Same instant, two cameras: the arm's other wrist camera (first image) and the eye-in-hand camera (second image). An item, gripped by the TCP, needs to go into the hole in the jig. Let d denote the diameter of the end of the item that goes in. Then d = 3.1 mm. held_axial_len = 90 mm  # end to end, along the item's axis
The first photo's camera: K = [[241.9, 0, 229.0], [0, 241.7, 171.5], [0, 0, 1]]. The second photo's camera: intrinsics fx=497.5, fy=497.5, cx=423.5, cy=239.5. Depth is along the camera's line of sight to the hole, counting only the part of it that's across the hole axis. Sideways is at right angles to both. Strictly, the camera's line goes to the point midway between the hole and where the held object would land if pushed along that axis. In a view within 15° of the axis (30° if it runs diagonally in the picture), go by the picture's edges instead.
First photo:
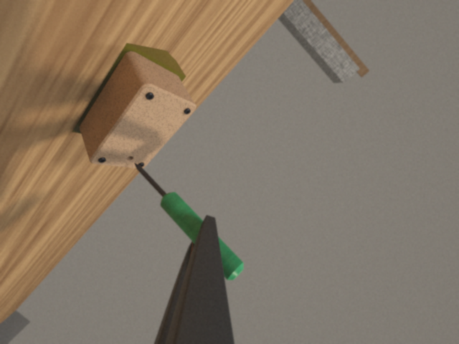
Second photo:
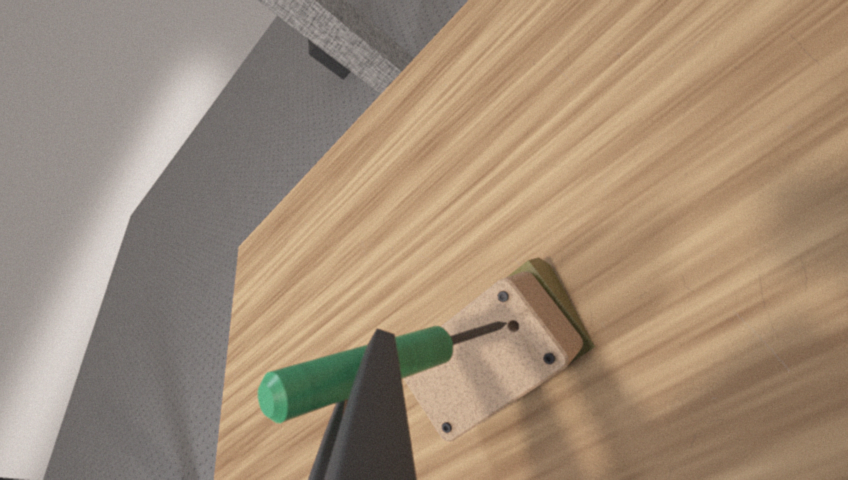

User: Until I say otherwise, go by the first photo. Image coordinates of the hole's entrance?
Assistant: (129, 158)
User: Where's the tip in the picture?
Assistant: (134, 163)
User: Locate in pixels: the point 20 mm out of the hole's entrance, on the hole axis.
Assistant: (140, 185)
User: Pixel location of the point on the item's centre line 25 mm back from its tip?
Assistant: (158, 189)
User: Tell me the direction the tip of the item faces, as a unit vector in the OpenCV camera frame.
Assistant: [-0.70, -0.62, 0.35]
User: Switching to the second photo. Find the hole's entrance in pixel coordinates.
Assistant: (513, 326)
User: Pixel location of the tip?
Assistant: (506, 322)
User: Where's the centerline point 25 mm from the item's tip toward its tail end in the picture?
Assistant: (459, 338)
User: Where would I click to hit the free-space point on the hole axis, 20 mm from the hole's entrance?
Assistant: (493, 338)
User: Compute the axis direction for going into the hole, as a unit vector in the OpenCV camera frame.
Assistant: [0.47, -0.04, 0.88]
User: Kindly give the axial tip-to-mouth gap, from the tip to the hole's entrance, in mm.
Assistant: 3
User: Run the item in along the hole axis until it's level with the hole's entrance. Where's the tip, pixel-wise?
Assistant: (509, 321)
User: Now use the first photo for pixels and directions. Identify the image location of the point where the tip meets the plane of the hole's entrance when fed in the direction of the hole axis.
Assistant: (132, 159)
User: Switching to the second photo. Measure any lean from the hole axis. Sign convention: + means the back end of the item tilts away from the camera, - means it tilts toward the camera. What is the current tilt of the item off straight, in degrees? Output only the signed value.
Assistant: +15
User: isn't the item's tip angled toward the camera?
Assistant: yes
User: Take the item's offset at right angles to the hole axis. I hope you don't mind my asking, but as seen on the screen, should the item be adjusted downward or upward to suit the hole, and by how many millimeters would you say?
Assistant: Downward, 2 mm
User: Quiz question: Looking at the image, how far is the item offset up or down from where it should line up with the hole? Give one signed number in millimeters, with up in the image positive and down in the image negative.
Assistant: +2 mm
